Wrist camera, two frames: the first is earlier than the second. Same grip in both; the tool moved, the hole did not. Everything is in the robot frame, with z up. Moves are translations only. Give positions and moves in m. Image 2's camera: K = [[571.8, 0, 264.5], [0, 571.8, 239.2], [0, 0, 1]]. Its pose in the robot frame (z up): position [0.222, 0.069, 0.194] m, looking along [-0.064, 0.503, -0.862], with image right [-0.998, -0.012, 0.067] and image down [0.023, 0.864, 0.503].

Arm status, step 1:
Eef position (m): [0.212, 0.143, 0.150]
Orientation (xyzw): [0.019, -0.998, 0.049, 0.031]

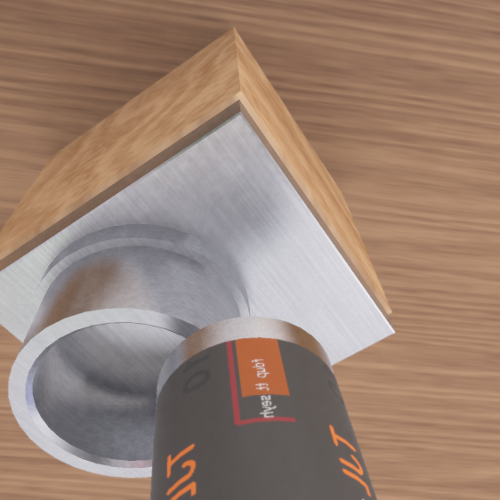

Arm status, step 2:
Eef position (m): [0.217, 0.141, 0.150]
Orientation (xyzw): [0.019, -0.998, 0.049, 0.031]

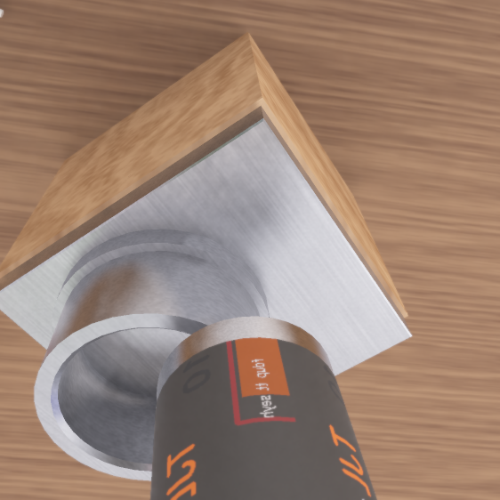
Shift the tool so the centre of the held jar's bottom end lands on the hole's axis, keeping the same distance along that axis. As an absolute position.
[0.235, 0.154, 0.150]
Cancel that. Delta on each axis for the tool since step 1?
[0.005, -0.002, 0.000]
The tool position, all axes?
[0.217, 0.141, 0.150]
